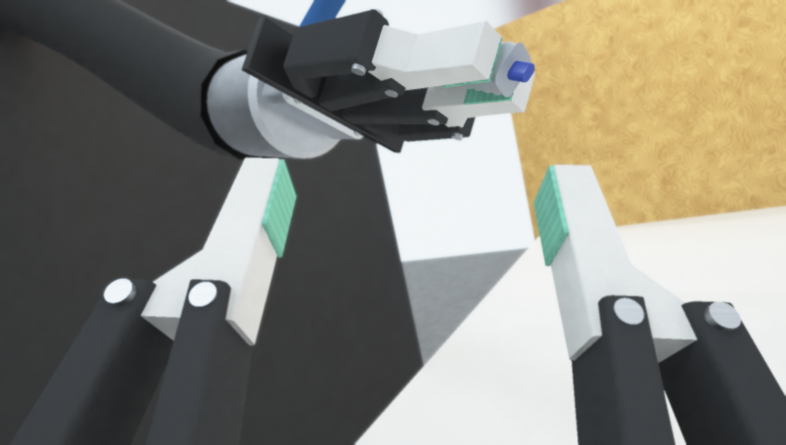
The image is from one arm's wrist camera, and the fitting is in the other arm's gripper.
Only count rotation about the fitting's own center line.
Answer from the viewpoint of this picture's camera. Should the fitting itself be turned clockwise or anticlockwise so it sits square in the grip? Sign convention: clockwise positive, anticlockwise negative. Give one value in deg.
-8.9
